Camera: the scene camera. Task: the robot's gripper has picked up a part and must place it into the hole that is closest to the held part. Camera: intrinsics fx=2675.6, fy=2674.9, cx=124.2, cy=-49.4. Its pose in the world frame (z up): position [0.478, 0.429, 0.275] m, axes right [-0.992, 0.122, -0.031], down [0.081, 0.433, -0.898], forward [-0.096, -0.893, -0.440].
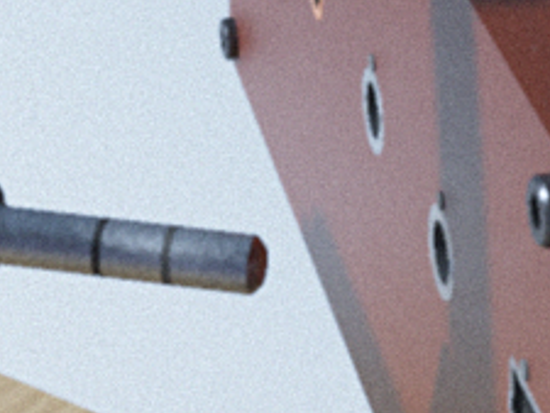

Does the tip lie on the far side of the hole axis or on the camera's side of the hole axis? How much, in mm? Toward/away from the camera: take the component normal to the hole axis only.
0.1 mm to the far side
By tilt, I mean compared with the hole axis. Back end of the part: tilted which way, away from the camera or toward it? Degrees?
Away from the camera, 24°
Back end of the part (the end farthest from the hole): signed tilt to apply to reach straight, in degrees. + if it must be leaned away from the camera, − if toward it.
-24°
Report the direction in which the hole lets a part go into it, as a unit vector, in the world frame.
[-1.00, -0.03, 0.00]
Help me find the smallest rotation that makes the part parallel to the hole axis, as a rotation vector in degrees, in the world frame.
[0, -2, 27]
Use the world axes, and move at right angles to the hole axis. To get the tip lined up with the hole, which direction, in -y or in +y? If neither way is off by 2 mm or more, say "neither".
neither
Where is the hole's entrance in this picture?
(441, 252)
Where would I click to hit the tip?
(263, 266)
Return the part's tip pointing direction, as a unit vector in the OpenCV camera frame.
[0.95, 0.08, -0.31]
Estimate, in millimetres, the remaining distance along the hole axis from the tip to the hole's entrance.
18.5 mm
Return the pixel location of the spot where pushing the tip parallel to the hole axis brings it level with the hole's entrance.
(440, 246)
